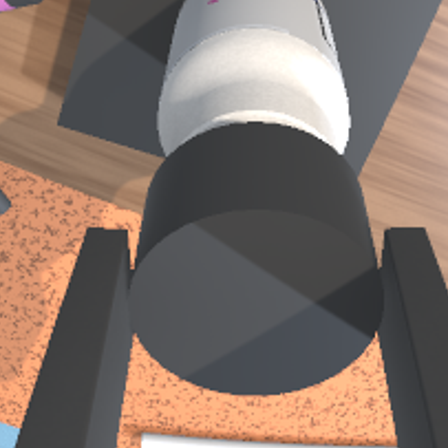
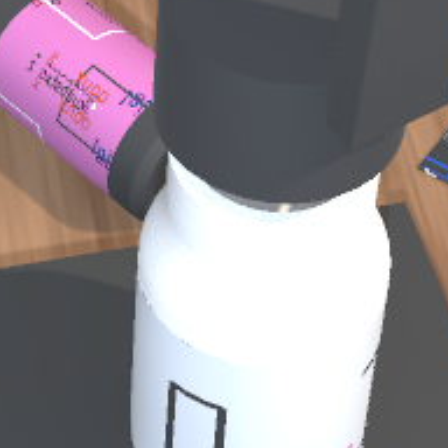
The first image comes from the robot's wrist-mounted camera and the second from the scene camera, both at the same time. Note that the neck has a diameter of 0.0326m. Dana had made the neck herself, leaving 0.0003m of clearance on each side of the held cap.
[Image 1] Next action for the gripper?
It's lined up and straight, so guide it straight on.
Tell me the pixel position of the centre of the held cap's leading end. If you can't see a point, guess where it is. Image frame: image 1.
[254, 216]
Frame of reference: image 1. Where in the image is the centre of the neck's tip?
[254, 190]
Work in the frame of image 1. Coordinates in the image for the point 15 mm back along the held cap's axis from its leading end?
[255, 271]
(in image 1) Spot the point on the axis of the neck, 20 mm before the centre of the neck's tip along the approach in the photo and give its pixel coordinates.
[255, 259]
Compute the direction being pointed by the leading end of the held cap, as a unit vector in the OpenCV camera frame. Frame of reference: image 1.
[0.00, -0.42, 0.91]
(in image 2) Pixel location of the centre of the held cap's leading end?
[279, 109]
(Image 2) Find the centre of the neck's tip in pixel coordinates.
[275, 146]
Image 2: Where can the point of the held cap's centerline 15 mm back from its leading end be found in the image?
[286, 37]
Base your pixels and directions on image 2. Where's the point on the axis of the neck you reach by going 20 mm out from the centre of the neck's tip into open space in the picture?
[284, 52]
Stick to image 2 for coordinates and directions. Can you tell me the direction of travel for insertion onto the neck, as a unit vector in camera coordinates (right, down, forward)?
[-0.04, 0.76, 0.65]
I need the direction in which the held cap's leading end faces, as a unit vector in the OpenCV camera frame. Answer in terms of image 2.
[-0.04, 0.76, 0.65]
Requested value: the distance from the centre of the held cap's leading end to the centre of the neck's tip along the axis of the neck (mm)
8.1
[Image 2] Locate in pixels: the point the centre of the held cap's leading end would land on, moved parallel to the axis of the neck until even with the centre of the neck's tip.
[275, 145]
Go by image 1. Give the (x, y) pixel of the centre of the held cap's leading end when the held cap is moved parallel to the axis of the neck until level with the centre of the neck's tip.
[254, 190]
